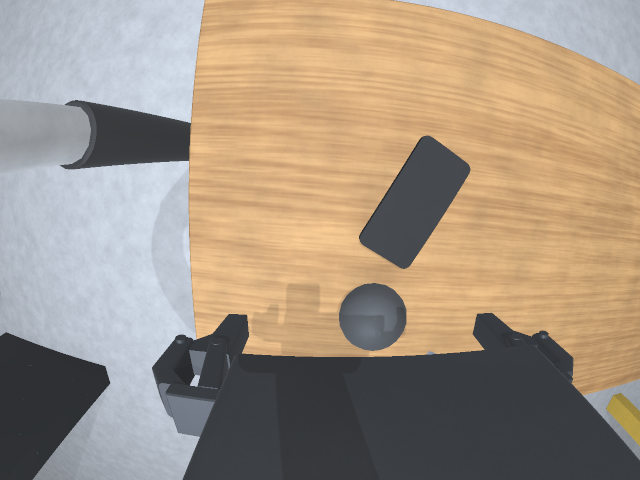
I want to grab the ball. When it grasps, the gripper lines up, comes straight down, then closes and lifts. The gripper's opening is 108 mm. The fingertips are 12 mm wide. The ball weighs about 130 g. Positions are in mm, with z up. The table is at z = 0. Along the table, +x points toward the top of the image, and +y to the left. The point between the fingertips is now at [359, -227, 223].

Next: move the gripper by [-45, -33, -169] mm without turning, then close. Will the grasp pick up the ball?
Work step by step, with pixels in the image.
Open fingertips: [322, 283] and [429, 283]
Their height above the table: 54 mm
Way in: clear.
Between the pads: nothing. They close 8 mm to the side of it.
Answer: No
